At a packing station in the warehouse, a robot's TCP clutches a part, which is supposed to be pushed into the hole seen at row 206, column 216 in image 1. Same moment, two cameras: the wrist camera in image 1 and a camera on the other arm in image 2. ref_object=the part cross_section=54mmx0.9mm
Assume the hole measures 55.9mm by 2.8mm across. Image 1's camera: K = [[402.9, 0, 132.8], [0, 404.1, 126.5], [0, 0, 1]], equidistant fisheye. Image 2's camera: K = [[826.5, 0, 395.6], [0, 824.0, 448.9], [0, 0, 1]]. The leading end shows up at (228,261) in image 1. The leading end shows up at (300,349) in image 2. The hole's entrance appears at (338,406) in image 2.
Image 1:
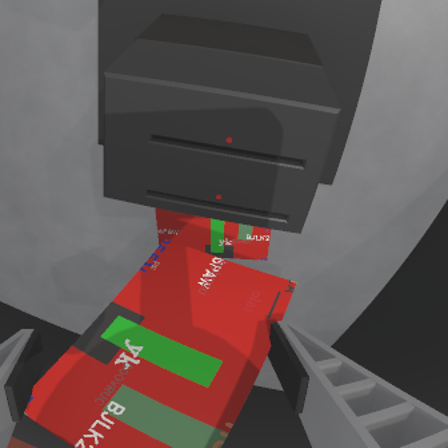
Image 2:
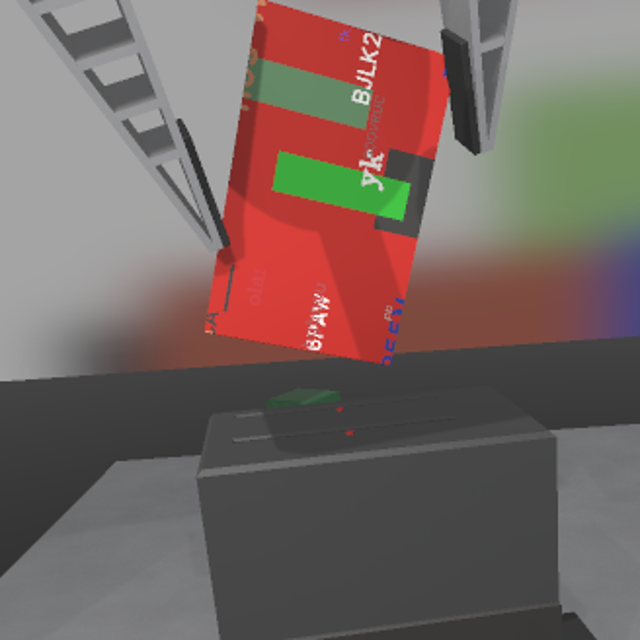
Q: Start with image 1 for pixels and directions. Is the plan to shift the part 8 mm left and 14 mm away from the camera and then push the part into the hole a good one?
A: No. That move goes the wrong way. Swing the part's rear end 16° right, pivoting on its leading end. Twist it 5° clockwise, as seen from its rear end. Move the part 8 mm left and 14 mm towards the camera. Then guide it straight in.
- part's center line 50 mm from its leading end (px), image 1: (162,364)
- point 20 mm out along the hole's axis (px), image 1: (210,242)
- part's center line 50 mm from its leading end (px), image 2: (334,170)
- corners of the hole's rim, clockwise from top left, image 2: (236,415), (436,394), (438,396), (236,417)
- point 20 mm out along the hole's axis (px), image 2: (332,334)
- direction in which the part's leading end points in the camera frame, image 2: [-0.21, 0.95, 0.23]
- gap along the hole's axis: 15 mm
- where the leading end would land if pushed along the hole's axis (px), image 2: (305,398)
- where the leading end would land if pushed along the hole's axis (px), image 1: (232,235)
